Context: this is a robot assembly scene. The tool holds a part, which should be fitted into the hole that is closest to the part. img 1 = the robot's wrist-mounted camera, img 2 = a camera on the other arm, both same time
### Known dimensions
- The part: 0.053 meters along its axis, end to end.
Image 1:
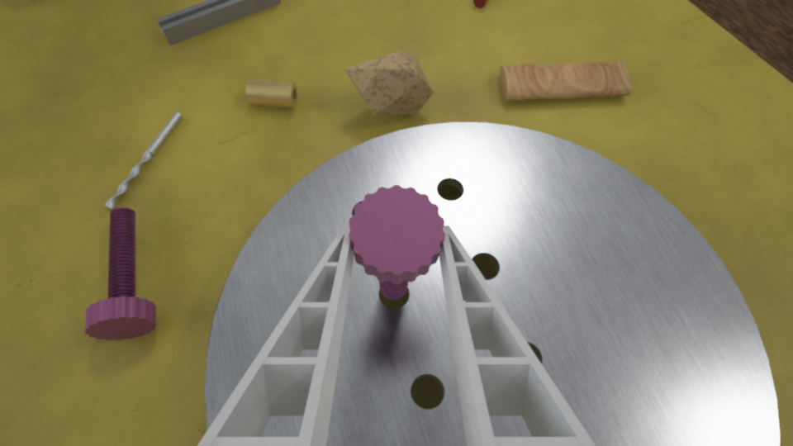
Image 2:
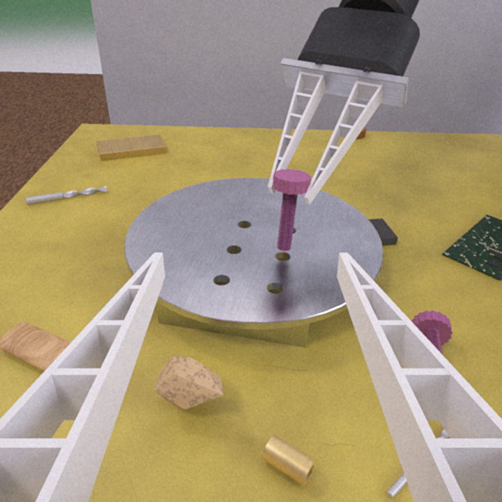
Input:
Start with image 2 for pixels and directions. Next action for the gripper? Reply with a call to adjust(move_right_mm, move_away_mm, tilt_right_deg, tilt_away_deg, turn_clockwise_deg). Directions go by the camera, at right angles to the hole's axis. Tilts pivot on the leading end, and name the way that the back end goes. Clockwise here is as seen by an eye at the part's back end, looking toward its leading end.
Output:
adjust(-0.2, 0.2, -2, -6, 0)

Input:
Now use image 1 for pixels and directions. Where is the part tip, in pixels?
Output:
(393, 286)

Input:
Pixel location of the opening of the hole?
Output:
(394, 293)

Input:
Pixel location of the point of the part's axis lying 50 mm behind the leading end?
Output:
(396, 232)

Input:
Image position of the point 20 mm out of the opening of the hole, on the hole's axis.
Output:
(394, 271)

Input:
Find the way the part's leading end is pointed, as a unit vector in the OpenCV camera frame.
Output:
[-0.02, 0.39, 0.92]

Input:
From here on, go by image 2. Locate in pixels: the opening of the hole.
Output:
(282, 256)

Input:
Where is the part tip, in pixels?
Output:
(283, 248)

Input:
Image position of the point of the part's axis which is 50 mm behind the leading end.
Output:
(292, 179)

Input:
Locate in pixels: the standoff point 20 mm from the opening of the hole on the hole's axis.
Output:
(284, 232)

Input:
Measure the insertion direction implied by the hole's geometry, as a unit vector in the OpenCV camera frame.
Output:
[-0.03, 0.82, 0.58]

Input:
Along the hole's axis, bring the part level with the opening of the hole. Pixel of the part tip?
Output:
(283, 256)

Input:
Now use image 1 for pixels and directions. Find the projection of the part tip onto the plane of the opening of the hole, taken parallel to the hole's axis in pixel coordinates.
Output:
(393, 293)
